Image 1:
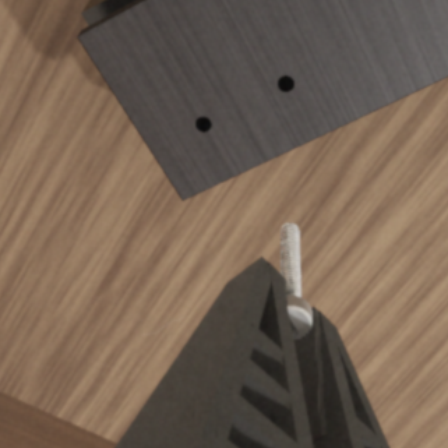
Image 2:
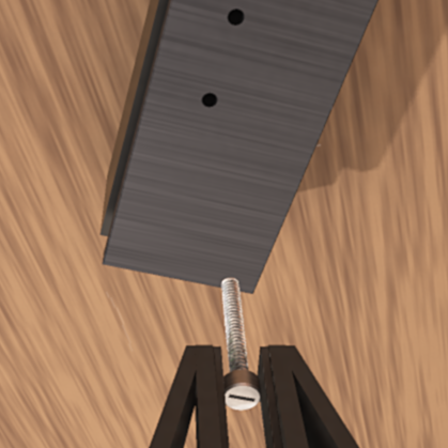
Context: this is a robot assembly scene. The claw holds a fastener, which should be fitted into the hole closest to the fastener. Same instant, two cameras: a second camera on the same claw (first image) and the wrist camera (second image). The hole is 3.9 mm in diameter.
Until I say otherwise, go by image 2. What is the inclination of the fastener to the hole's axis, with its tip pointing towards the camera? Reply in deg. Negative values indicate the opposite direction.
0.0
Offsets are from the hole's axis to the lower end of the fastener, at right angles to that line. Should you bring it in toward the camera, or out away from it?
In toward the camera
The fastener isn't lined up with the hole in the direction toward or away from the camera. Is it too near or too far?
Too far
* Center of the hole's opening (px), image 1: [286, 84]
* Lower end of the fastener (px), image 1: [289, 230]
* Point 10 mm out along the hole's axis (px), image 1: [286, 100]
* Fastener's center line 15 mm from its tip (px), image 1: [290, 282]
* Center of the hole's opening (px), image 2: [209, 100]
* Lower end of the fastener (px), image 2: [230, 283]
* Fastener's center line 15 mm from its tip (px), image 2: [236, 346]
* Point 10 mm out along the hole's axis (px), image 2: [211, 119]
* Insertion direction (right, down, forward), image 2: [0.00, -0.60, 0.80]
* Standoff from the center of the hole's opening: 67.5 mm
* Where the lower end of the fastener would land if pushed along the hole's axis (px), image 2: [211, 103]
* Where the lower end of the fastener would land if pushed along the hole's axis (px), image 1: [287, 79]
